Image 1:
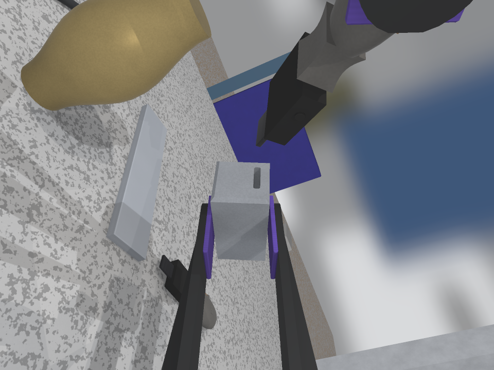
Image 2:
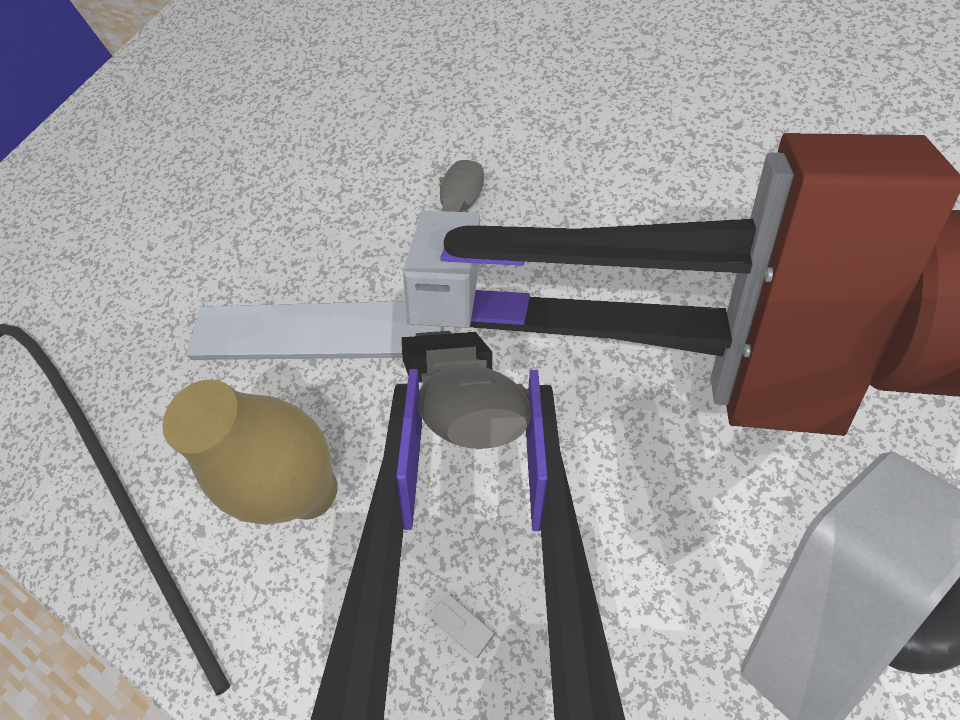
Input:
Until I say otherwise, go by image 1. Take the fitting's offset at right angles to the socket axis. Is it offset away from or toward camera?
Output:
Toward
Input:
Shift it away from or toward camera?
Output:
Away
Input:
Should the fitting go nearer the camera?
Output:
No
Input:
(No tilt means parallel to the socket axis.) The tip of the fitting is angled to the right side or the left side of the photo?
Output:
It is angled to the left side.
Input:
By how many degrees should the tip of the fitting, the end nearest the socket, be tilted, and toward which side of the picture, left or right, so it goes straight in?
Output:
23° to the right
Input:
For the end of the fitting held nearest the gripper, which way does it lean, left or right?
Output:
right
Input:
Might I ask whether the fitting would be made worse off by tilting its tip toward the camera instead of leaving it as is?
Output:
No
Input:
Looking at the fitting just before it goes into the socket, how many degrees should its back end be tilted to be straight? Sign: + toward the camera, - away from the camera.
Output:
-18°
